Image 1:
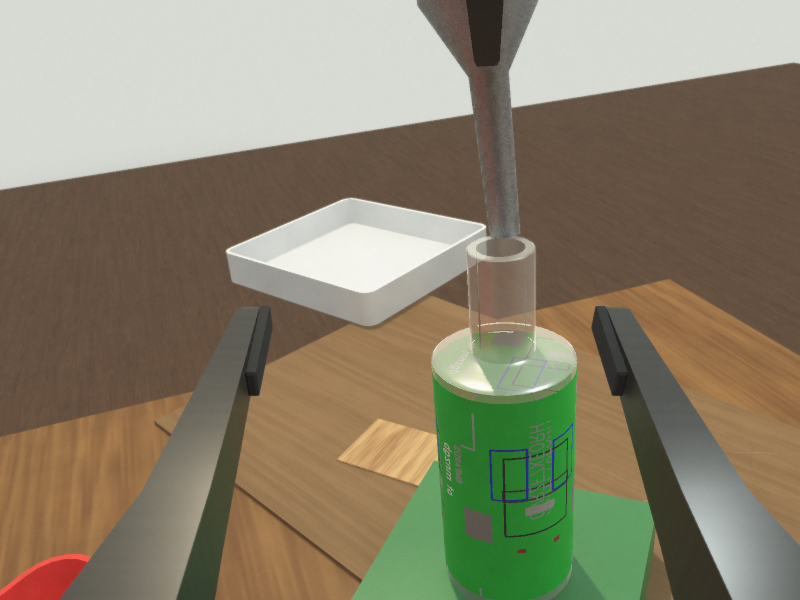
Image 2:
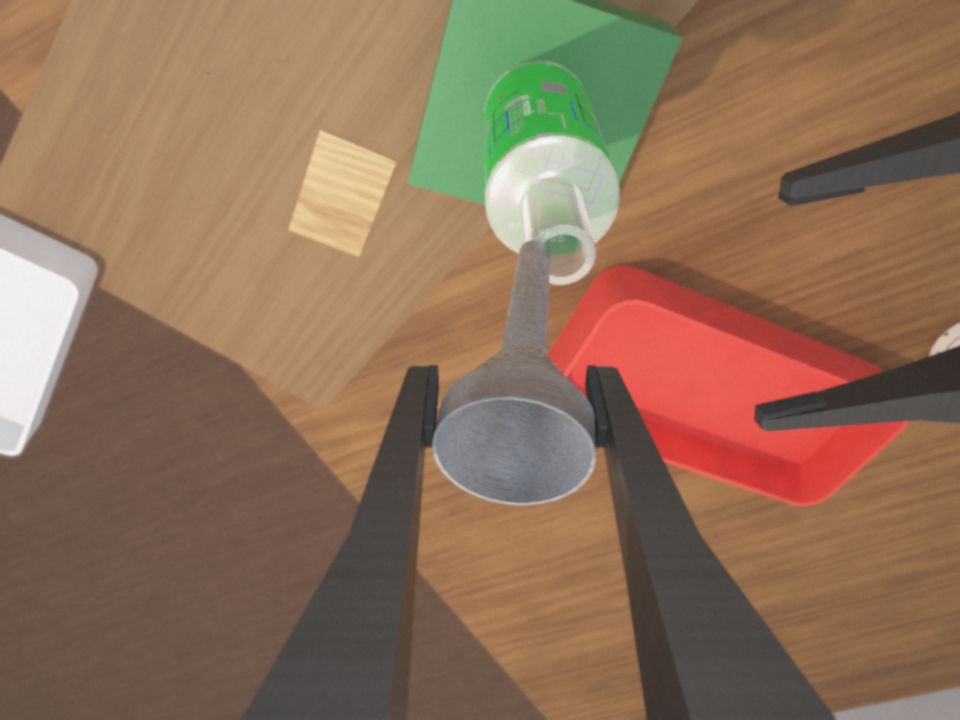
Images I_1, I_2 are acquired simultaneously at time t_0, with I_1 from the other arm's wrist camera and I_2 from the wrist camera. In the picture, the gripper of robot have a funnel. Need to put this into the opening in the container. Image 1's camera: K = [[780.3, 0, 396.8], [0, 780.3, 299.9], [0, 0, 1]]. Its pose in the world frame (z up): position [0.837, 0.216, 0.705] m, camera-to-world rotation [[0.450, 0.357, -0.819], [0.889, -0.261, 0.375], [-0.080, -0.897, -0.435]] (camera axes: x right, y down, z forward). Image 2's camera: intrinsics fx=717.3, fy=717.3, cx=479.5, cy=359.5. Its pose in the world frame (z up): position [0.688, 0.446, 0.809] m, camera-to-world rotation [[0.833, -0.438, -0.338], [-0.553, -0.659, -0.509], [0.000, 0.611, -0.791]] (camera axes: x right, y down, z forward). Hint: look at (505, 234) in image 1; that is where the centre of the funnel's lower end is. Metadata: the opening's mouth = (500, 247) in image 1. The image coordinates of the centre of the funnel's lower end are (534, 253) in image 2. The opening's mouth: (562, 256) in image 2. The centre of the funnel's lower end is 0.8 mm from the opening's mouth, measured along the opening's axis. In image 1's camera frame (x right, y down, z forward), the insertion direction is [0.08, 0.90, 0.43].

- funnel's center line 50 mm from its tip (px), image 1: (488, 72)
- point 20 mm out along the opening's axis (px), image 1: (499, 185)
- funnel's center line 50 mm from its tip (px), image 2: (523, 361)
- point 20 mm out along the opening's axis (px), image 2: (568, 290)
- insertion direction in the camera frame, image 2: [0.00, -0.61, 0.79]
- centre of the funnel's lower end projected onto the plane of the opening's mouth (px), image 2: (534, 252)
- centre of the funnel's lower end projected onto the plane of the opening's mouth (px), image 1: (505, 236)

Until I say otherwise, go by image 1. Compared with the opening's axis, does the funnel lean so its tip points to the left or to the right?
right

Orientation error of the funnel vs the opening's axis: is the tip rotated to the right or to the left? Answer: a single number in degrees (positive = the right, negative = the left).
4

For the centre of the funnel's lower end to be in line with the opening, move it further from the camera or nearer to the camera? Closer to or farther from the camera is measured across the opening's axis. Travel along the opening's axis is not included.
nearer

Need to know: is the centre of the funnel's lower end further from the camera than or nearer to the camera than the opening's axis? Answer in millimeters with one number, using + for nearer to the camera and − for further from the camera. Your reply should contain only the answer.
-9

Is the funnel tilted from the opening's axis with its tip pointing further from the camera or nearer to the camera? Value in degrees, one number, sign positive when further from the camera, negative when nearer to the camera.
-7

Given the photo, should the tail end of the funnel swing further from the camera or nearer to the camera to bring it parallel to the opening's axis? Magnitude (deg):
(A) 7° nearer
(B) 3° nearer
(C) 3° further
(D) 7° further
A

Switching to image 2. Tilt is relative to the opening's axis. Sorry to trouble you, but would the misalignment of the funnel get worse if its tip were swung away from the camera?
No

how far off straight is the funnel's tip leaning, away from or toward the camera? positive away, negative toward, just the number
-3°

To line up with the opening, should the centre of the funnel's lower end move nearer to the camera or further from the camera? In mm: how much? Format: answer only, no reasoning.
further, 3 mm
